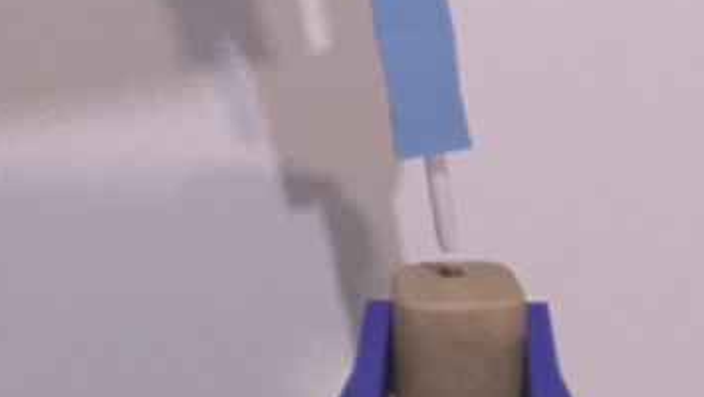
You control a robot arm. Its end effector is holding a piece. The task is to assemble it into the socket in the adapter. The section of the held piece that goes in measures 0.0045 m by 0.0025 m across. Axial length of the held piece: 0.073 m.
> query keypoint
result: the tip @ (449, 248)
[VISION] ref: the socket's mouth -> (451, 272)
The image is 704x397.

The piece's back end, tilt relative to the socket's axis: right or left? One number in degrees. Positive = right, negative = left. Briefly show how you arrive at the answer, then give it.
Tip at (449, 248)
20 mm back along its center line: (422, 85)
If it were straight, that would be at (447, 82)
The difference has a component of 25.1 px left
At about 8.51 px/mm, that's 25.1 / 8.51 = 2.9 mm
Its back end leans asin(2.9 / 20) = 8° that way, so its tip points right
Answer: -8
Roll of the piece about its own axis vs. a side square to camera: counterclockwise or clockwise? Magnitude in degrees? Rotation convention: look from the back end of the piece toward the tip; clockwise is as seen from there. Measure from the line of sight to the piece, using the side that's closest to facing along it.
3° counterclockwise
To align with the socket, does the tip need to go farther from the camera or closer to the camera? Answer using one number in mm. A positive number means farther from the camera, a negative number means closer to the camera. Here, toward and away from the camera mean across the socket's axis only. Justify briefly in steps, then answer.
Tip at (449, 248), socket at (451, 272)
Gap along the axis ≈ 3.9 mm
Pushed straight in, it lands at (449, 279)
Its miss has a component of 6.9 px closer to the camera
Scale that way ≈ 2.13 px/mm
Offset = 6.9 / 2.13 = 3.2 mm
Answer: 3.2
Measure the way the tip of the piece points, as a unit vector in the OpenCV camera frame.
[0.15, 0.97, 0.18]
